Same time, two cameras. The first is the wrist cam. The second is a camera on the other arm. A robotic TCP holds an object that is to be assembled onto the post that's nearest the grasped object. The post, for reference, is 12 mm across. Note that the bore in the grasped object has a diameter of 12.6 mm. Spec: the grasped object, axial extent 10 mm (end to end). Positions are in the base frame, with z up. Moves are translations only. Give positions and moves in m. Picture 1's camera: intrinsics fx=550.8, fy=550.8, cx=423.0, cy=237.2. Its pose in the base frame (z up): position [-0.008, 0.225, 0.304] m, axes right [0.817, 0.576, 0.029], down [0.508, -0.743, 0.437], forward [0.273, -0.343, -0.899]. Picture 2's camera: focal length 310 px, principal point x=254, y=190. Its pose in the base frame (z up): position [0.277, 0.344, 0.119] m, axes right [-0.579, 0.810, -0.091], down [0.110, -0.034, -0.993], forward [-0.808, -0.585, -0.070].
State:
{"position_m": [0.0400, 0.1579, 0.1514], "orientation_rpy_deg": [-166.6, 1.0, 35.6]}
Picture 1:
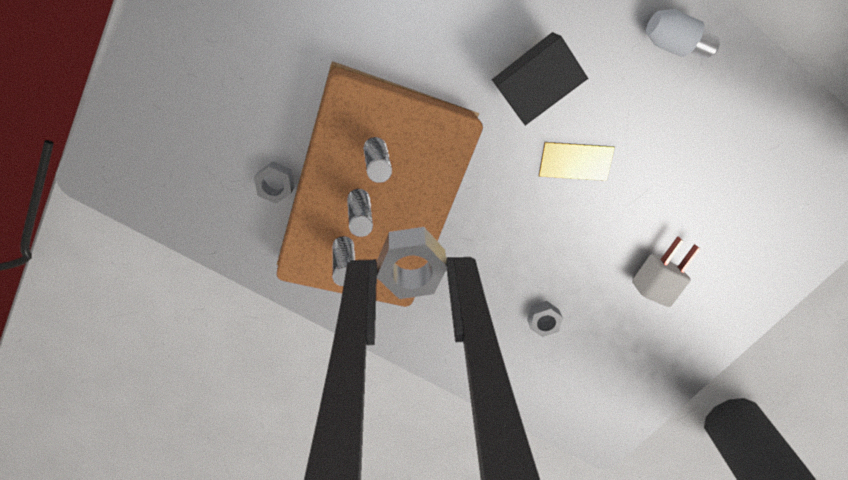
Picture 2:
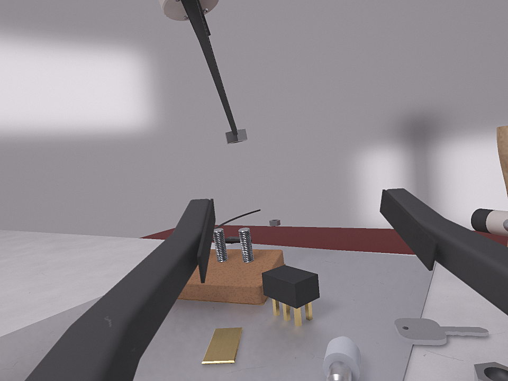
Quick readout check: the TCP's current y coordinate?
0.1579
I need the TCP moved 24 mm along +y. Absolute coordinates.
[0.0400, 0.1819, 0.1514]
